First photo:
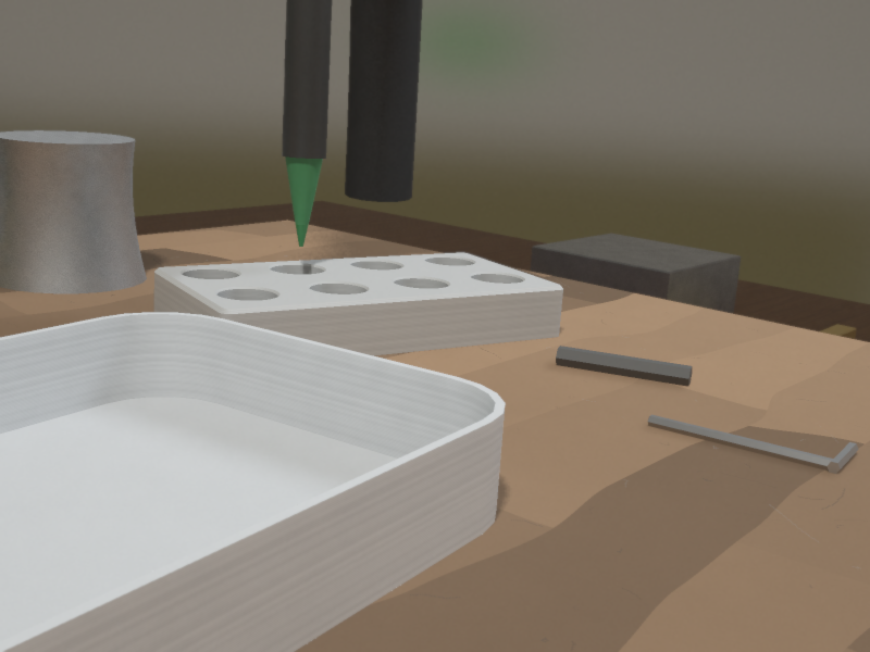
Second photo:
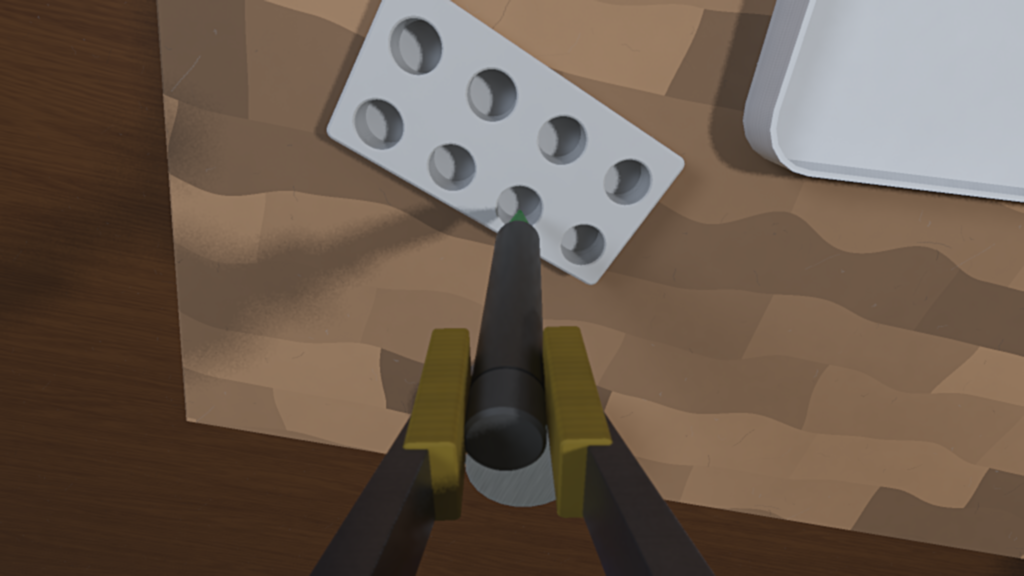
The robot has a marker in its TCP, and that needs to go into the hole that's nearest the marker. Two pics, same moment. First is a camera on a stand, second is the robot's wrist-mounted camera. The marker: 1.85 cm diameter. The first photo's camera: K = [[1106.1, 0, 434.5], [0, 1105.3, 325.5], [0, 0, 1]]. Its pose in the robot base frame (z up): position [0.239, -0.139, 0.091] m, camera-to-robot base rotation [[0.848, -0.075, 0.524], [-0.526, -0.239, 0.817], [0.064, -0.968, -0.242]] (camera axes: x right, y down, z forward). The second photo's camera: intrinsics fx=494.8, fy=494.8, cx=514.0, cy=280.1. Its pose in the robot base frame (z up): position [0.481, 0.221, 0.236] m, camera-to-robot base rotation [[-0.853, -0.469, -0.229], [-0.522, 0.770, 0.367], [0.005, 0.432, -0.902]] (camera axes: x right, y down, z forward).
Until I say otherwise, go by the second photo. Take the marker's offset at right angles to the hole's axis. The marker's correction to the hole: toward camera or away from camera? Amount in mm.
Away from camera, 1.5 mm.
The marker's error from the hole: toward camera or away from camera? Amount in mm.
Toward camera, 1.5 mm.
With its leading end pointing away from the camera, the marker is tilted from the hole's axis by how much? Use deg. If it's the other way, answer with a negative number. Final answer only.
-1
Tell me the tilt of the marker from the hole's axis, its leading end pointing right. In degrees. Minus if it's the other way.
2
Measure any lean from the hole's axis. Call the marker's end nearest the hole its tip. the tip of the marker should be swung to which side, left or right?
left
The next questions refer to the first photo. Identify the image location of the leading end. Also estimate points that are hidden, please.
(301, 246)
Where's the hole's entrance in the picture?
(297, 268)
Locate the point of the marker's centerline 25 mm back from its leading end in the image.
(303, 187)
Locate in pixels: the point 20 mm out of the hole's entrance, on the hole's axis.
(298, 222)
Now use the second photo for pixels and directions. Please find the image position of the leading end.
(519, 211)
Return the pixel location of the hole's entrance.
(519, 208)
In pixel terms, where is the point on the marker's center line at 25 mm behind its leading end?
(518, 230)
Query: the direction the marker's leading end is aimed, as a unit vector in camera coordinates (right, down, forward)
[0.03, -0.46, 0.89]
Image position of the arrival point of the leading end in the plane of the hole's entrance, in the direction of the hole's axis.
(519, 205)
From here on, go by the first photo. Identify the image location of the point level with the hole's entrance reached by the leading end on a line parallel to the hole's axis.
(300, 268)
